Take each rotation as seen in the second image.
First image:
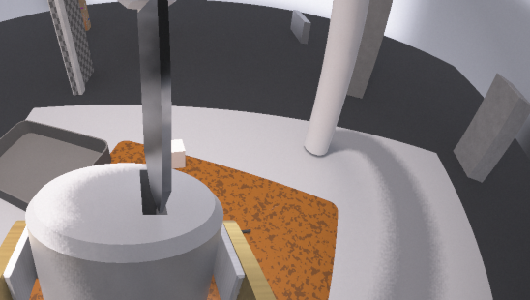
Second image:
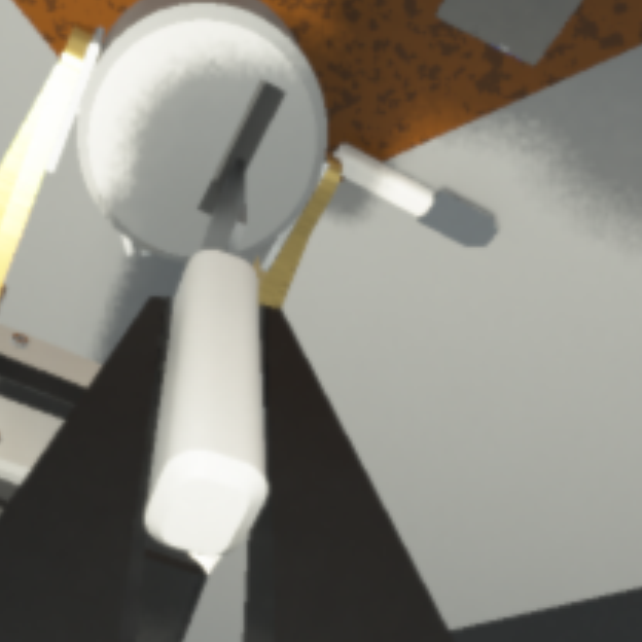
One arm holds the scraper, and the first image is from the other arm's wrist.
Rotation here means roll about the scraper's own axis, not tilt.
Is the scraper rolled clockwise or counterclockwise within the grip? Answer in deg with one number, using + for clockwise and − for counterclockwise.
+15.9
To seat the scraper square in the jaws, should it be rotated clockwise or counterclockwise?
Counterclockwise
